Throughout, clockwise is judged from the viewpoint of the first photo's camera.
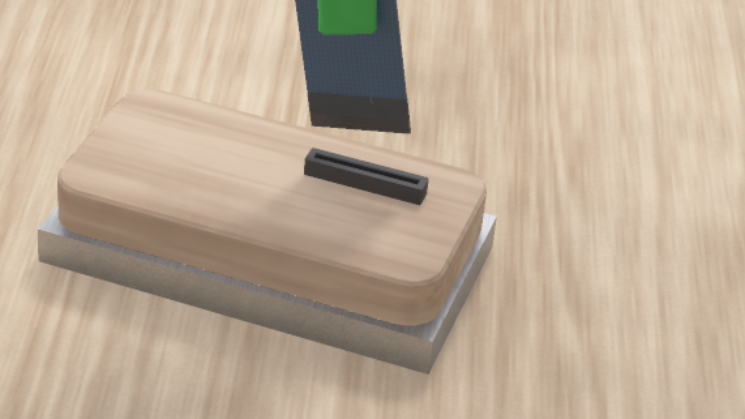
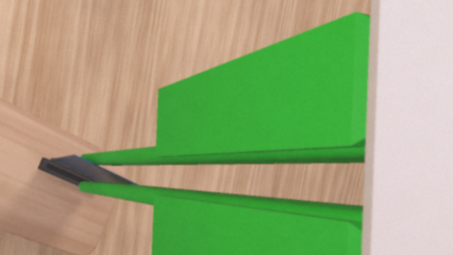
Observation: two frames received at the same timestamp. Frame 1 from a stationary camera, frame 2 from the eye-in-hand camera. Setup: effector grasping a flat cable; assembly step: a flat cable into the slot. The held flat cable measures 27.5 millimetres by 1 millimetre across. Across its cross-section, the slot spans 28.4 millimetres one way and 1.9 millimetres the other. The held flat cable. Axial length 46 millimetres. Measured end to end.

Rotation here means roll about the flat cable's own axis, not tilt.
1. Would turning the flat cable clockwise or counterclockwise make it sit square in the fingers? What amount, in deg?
Counterclockwise, 22°

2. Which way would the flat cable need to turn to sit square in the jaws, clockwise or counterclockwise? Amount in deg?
Counterclockwise, 22°
